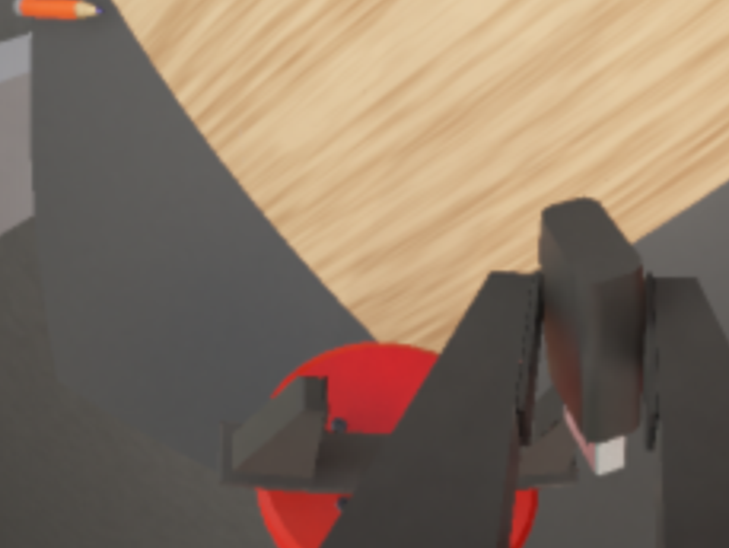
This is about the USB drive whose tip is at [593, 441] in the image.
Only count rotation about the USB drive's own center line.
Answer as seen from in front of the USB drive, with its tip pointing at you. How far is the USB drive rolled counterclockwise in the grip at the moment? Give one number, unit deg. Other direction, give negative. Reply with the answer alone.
-26
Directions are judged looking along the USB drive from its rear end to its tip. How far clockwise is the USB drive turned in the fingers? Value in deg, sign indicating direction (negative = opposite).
-26
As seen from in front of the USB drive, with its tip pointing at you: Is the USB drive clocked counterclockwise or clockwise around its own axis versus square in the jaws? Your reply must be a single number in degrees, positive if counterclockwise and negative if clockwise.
-26
